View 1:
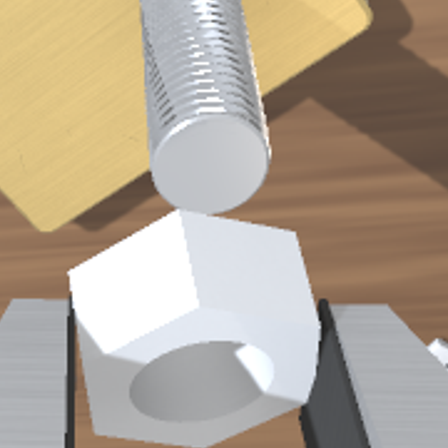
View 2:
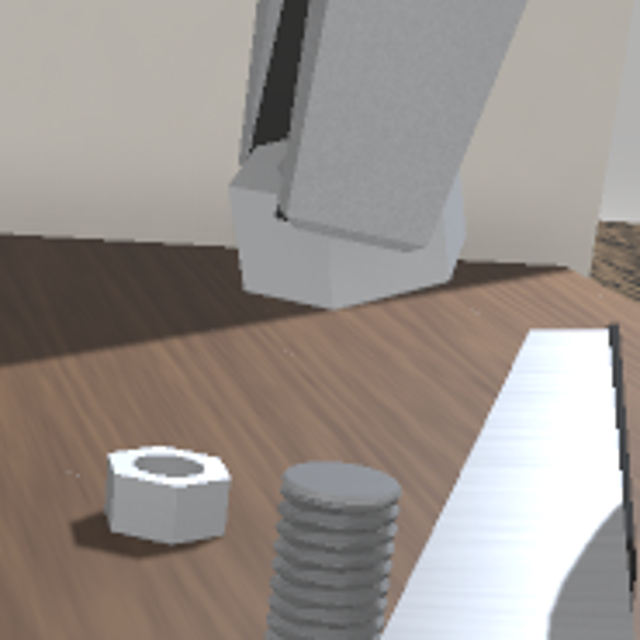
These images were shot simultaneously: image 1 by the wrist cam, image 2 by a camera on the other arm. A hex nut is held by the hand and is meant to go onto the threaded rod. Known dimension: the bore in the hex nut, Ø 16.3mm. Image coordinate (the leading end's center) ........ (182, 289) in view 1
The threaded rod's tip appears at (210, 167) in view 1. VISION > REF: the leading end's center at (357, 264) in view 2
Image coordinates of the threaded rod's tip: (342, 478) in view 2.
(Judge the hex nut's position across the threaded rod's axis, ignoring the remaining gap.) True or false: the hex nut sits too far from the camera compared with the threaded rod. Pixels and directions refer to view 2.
True
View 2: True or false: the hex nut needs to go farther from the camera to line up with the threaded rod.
False
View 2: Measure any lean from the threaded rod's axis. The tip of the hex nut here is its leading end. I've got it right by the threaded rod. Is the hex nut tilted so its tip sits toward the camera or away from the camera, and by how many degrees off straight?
Tip away from the camera, 11°
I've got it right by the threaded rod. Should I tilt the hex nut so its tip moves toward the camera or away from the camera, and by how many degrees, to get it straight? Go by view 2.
Tip toward the camera, 11°
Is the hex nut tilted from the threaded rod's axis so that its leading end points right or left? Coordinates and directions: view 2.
right
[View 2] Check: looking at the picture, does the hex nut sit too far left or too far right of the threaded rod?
Too far left
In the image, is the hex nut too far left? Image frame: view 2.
Yes
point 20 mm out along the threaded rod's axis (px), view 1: (221, 255)
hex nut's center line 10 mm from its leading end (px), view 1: (195, 357)
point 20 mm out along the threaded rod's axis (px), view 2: (360, 325)
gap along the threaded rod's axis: 26.6 mm
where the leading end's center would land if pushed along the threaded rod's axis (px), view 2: (333, 466)
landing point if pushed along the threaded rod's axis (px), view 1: (171, 169)
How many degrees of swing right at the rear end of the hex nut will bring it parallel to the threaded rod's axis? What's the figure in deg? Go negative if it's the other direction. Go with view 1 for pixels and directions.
-5
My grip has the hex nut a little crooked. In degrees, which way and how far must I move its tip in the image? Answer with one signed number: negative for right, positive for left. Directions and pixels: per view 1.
-5°
